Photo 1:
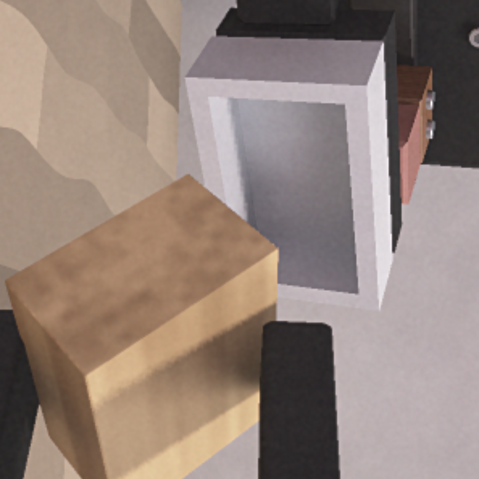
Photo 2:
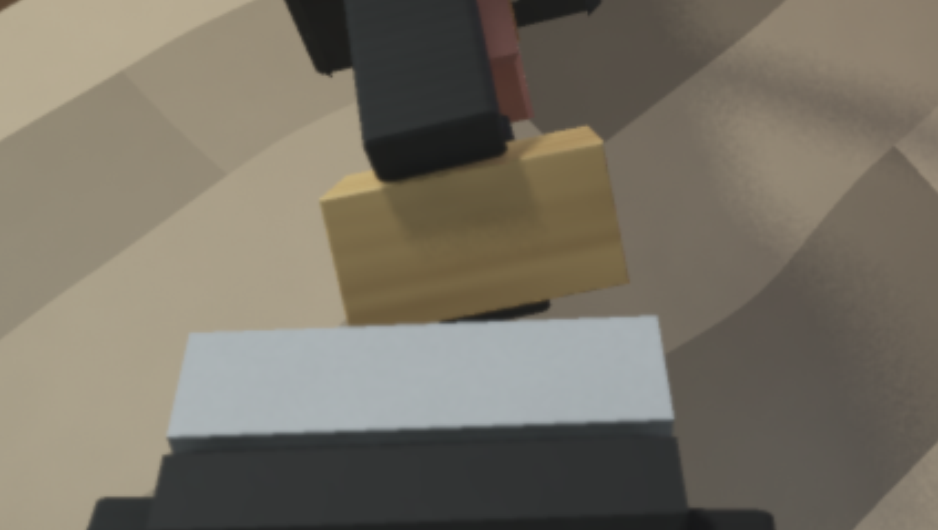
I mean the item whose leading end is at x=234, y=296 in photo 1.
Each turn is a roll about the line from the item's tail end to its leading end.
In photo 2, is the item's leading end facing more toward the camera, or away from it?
Toward

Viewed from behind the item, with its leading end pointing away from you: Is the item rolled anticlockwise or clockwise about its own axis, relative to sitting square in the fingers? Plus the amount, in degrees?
Anticlockwise, 3 deg

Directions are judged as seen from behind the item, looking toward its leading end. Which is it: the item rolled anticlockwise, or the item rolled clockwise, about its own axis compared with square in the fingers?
Anticlockwise
